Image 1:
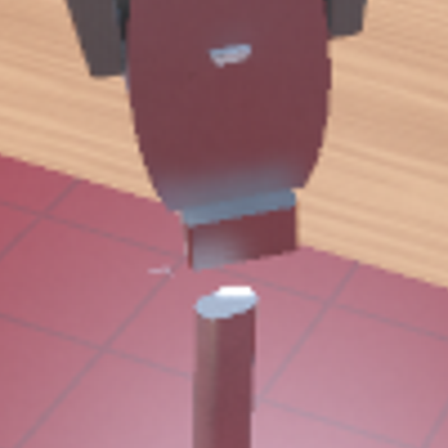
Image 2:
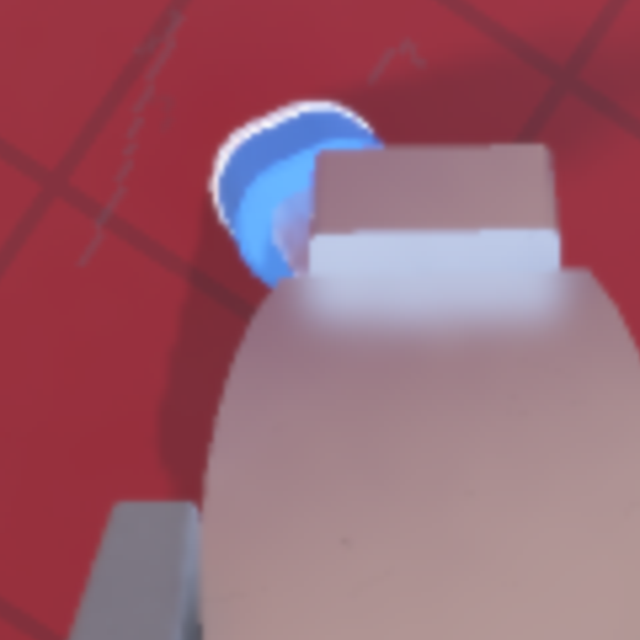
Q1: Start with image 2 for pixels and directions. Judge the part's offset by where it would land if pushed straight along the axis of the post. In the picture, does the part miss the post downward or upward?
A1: It misses upward in the picture.
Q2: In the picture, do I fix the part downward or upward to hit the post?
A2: Fix it downward in the picture.
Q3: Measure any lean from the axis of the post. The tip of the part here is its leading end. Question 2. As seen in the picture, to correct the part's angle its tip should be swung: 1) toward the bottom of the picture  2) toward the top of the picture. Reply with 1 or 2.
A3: 1
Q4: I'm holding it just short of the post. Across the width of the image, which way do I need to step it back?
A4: To the left.
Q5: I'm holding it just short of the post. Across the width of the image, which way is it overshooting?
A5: To the right.
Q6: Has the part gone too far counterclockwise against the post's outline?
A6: No
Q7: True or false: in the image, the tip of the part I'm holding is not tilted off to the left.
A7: True
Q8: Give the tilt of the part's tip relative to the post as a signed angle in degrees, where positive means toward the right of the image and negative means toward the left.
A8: +7°
